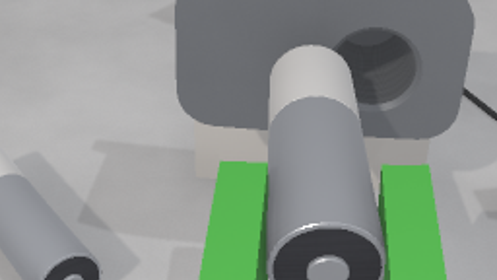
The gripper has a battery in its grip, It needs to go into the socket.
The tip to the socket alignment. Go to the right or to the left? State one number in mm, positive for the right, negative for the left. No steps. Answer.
16.6

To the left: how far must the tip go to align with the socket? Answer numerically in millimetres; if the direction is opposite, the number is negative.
-16.6

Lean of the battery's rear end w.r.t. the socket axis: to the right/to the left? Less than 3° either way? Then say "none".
right

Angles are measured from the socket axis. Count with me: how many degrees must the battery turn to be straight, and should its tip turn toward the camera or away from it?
1.7 degrees, toward the camera.

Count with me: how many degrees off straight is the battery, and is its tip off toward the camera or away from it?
1.7 degrees, away from the camera.
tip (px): [310, 81]
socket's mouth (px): [374, 71]
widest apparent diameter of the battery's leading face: 81 px
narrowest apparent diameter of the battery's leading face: 71 px
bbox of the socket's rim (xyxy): [331, 32, 417, 107]
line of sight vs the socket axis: 29.3°
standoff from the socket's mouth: 4.6 mm
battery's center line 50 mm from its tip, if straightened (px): [305, 207]
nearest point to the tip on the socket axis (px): [375, 79]
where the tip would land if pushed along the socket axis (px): [311, 72]
